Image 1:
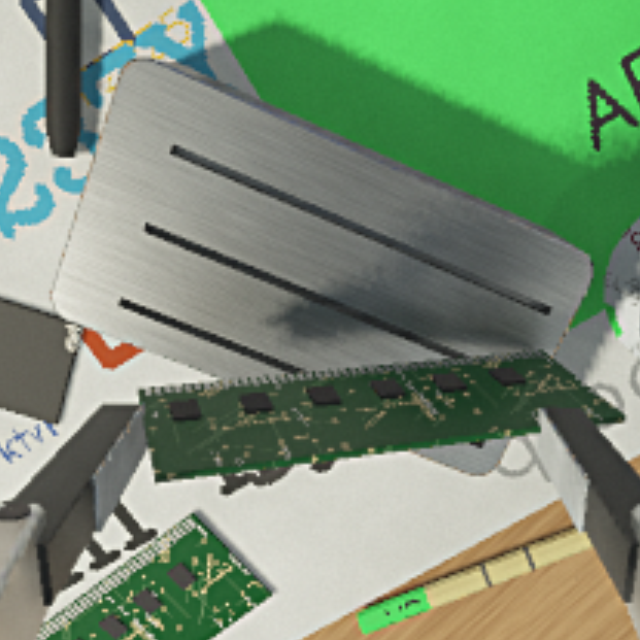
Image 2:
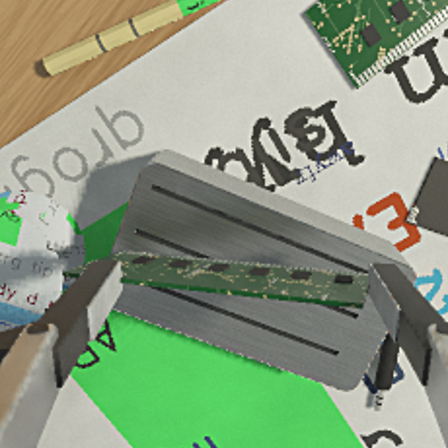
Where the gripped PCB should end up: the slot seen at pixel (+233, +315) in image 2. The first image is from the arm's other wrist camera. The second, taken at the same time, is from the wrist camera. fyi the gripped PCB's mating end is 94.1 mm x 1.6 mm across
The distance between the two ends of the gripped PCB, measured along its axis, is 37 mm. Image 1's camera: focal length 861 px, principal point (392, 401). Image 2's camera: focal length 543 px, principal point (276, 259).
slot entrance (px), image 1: (368, 233)
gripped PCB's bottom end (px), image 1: (355, 370)
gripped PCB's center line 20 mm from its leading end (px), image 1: (384, 409)
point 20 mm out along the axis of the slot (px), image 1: (371, 247)
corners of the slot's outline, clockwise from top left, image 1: (180, 146), (546, 304), (541, 313), (177, 156)
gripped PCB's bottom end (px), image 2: (240, 263)
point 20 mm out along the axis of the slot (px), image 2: (231, 338)
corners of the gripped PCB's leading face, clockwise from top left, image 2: (127, 250), (365, 272), (364, 277), (127, 255)
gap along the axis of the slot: 15.8 mm
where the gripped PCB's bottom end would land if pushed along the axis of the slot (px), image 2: (240, 249)
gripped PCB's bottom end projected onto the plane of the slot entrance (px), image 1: (354, 351)
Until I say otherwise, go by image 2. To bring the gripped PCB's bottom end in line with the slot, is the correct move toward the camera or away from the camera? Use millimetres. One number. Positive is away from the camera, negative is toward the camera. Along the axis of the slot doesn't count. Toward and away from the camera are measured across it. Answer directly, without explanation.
28.2
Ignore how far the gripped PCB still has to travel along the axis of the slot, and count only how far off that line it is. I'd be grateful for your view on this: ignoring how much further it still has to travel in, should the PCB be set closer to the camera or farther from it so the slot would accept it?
farther
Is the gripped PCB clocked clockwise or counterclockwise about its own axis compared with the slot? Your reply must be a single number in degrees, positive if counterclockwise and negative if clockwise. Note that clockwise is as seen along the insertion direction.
22
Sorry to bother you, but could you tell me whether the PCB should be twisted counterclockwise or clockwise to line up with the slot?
Clockwise
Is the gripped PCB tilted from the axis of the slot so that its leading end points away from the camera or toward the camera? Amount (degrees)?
6 degrees away
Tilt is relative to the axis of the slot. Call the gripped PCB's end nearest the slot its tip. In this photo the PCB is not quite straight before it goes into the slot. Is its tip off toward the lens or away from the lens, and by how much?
Away from the lens, 6°
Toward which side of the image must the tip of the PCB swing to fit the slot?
Left
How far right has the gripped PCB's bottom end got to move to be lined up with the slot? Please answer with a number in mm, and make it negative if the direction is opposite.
-1.7
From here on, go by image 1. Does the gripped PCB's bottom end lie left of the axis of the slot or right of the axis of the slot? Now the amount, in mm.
3.7 mm left
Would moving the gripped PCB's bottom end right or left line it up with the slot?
right
